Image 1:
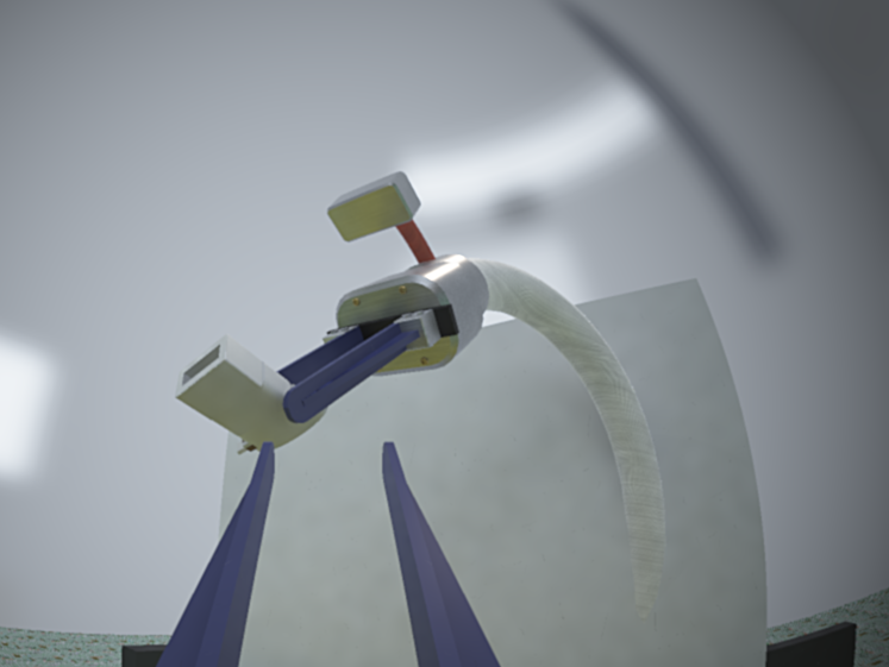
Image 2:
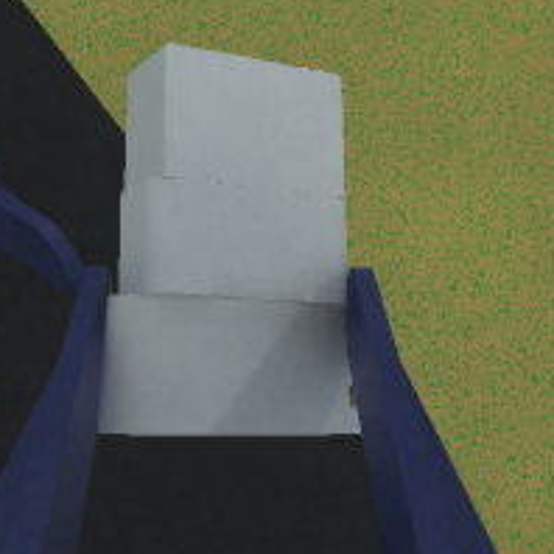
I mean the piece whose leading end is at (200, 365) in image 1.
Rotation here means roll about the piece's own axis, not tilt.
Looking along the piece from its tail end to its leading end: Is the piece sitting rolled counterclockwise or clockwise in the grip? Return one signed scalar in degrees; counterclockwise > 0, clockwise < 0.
-28

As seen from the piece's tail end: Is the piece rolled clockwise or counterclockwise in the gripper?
Clockwise
